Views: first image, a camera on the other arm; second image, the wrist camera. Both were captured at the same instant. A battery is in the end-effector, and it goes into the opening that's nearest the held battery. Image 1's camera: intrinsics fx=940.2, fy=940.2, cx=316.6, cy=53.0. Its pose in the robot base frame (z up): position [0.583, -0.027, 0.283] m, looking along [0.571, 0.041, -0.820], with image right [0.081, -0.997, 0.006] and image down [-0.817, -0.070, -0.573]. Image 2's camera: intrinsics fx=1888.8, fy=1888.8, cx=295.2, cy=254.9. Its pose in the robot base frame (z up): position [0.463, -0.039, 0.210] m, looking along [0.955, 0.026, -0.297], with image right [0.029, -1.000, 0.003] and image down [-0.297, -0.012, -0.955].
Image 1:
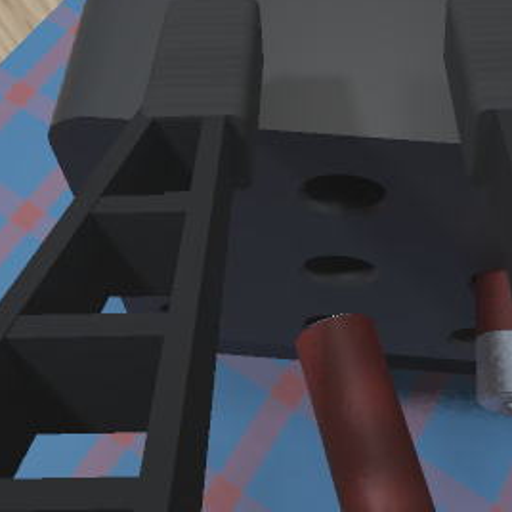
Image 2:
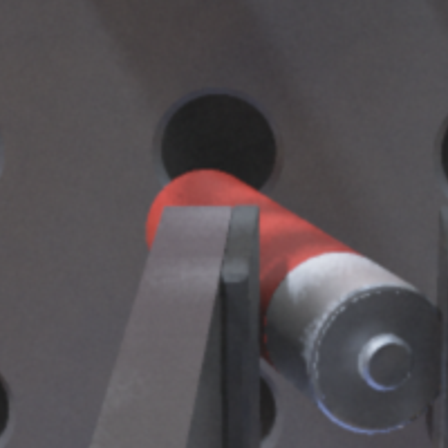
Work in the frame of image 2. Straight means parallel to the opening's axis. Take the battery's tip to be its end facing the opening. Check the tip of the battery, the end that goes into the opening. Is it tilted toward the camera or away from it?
Away from it
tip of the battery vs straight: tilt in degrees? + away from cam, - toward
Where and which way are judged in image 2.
+10°
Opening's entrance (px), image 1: (344,196)
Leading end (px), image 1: (333,331)
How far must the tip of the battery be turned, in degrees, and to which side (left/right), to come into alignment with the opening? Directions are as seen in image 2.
18 degrees, right
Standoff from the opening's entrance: 18.3 mm
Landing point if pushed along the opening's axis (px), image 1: (342,203)
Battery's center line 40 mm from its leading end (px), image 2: (361,344)
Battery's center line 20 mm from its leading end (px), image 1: (381,489)
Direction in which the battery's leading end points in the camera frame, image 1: [-0.27, -0.75, 0.61]
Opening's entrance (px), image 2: (218,152)
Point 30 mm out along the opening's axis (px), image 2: (193,241)
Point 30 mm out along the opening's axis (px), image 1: (328,420)
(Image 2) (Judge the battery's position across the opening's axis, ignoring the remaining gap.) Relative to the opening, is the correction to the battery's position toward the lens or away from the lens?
Toward the lens
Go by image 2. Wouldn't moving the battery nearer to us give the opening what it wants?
Yes
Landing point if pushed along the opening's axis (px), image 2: (216,175)
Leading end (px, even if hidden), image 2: (202,227)
